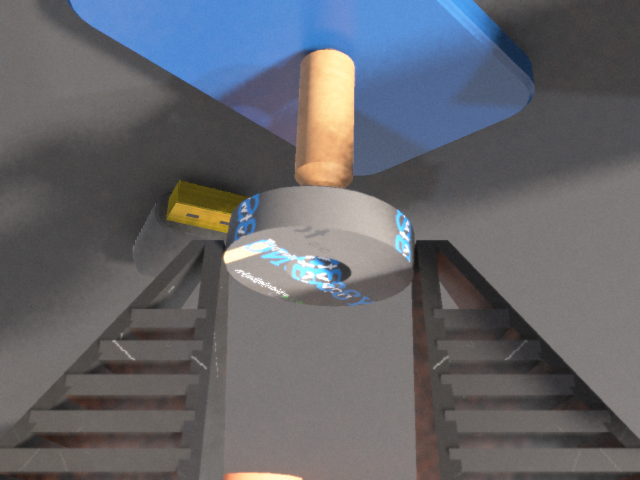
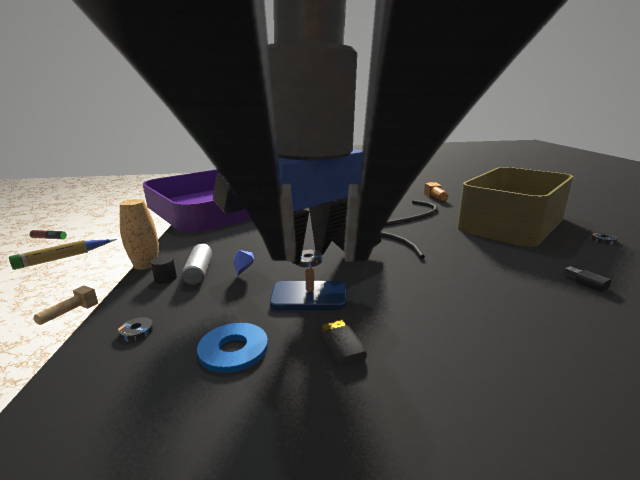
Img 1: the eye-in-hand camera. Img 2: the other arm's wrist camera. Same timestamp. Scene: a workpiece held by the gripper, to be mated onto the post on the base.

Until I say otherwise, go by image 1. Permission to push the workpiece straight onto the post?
Not yet. Tilt the workpiece's back end 3° right, pivoting on its leading end. Shift the workpiece 0.6 mm away from the camera. Then slide it straight on.
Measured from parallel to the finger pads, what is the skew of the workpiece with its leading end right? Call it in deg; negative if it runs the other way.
+4
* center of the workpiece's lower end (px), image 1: (321, 232)
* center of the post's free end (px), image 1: (323, 188)
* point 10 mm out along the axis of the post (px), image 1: (321, 257)
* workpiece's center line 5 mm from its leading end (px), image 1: (318, 267)
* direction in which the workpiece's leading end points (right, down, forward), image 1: [0.08, -0.89, 0.45]
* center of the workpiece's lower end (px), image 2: (308, 261)
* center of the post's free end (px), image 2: (309, 268)
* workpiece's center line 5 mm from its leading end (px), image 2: (308, 256)
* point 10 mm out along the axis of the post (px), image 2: (309, 257)
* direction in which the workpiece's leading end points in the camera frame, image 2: [0.07, 0.92, 0.39]
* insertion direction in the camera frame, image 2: [0.02, 0.93, 0.38]
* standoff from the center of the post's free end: 6.7 mm
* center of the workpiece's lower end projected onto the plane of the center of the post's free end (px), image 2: (308, 268)
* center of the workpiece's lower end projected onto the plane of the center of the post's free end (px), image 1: (323, 186)
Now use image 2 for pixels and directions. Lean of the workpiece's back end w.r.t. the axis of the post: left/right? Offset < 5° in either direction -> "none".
none
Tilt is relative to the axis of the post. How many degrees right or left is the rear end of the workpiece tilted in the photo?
3° left.
